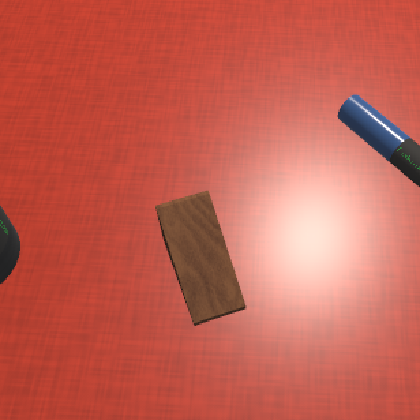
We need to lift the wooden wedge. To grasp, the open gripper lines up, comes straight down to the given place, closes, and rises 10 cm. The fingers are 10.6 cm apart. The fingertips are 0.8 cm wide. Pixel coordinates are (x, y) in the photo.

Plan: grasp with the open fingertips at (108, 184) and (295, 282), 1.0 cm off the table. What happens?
It slips out as the fingers close.
